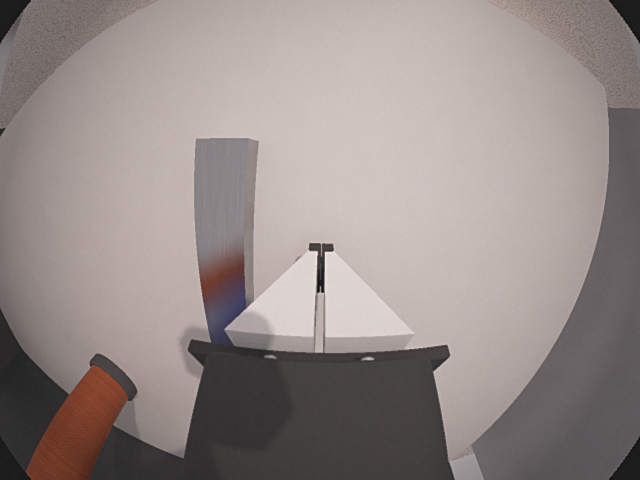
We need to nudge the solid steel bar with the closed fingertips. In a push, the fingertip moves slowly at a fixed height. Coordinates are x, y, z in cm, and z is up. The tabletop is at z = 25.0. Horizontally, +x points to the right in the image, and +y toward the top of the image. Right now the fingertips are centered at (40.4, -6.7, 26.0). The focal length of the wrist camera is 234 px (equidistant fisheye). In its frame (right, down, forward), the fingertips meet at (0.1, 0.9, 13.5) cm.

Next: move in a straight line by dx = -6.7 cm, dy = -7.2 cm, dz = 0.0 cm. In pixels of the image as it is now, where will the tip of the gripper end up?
(233, 340)

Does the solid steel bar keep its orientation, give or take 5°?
No.
